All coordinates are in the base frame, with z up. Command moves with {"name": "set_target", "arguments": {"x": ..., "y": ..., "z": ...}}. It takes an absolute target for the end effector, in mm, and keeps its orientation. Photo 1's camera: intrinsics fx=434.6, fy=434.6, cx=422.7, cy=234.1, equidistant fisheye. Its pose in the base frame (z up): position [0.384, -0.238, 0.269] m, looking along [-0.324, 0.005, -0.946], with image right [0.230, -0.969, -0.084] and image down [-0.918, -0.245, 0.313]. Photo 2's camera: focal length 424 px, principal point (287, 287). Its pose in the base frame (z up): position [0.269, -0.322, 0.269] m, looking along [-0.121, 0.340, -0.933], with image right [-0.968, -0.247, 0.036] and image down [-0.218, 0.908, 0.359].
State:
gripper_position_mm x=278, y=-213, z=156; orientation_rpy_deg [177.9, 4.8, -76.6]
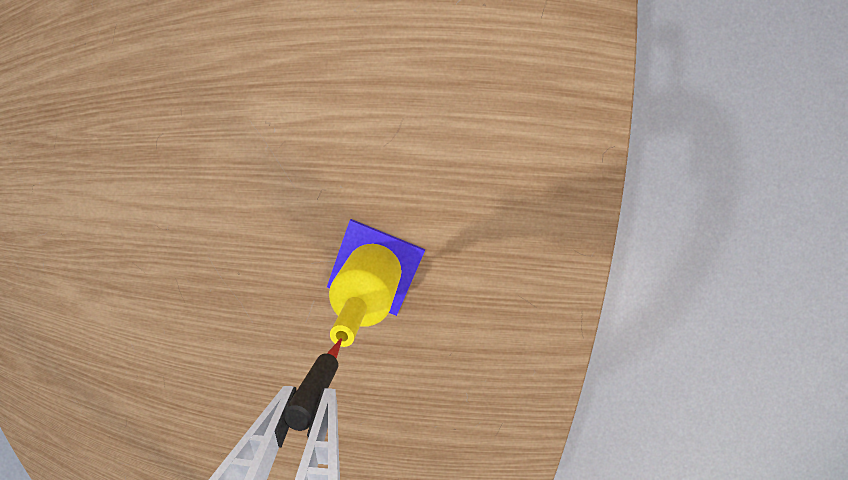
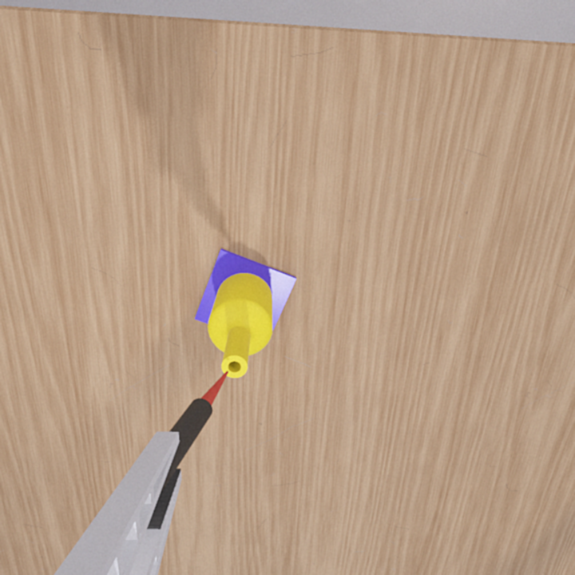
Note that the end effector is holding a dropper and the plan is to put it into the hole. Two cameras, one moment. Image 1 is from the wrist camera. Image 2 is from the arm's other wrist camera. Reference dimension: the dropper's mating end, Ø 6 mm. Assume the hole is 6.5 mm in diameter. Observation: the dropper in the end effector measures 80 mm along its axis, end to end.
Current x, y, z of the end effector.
x=278, y=-213, z=156
